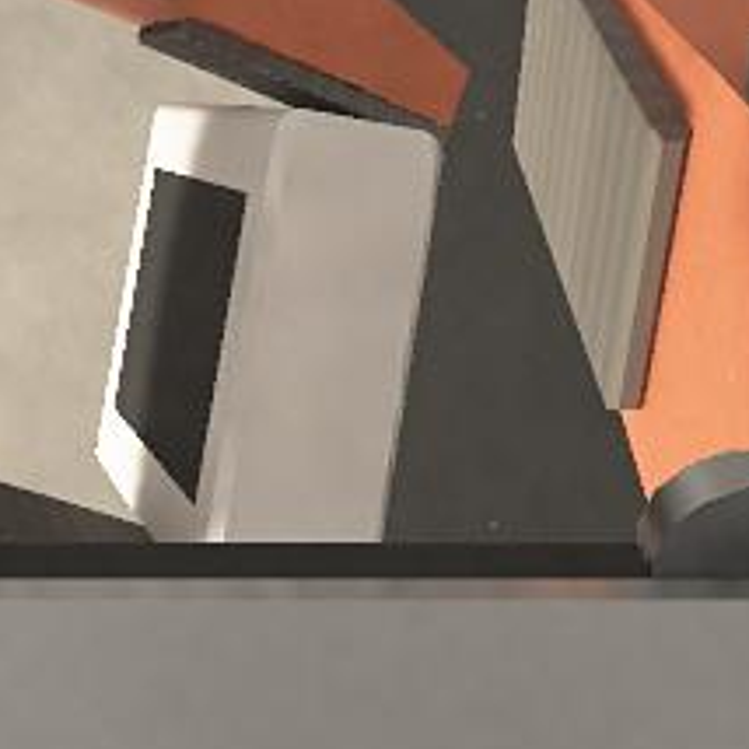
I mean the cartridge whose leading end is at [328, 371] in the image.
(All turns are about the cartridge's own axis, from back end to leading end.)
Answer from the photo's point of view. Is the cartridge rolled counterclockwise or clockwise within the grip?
Counterclockwise
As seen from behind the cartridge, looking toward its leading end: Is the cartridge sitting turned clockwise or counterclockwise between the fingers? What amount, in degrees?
Clockwise, 12 deg
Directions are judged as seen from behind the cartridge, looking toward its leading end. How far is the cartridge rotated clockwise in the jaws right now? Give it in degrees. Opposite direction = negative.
12
